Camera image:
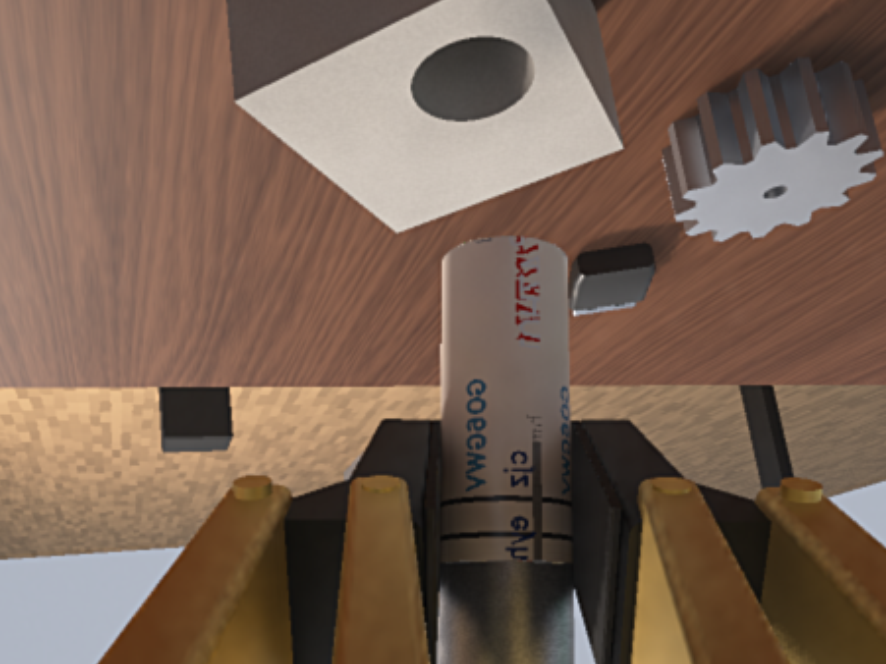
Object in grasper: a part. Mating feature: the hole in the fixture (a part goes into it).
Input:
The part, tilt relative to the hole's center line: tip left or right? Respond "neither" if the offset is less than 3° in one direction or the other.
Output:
right
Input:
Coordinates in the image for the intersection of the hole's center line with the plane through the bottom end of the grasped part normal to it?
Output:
(501, 261)
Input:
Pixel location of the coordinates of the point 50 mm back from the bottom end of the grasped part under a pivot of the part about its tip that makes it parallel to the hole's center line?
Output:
(551, 555)
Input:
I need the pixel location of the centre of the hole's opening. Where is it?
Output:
(472, 81)
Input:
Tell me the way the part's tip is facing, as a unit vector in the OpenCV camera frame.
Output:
[0.01, -0.99, 0.17]
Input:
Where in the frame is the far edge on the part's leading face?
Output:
(508, 284)
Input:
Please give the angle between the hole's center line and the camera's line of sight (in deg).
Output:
53°
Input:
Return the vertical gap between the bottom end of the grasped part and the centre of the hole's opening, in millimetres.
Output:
35 mm
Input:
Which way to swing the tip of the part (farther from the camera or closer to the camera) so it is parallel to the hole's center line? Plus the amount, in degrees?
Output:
farther, 3°
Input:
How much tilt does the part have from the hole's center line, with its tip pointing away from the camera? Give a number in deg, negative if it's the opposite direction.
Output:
-3
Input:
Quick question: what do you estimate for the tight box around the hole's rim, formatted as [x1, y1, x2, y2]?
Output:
[411, 36, 535, 121]
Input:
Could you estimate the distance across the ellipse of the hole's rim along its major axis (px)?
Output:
126 px
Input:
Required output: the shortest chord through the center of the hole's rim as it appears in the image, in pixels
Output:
81 px
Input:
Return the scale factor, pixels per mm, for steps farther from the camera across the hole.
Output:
3.7
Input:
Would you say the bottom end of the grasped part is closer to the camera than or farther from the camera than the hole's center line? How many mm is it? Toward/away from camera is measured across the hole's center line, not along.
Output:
0 mm
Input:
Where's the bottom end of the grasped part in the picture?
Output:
(504, 261)
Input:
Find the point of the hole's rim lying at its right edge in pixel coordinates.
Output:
(535, 69)
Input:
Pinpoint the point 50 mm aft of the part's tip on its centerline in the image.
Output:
(506, 560)
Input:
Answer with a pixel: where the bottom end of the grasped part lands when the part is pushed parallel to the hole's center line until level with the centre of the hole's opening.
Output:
(475, 81)
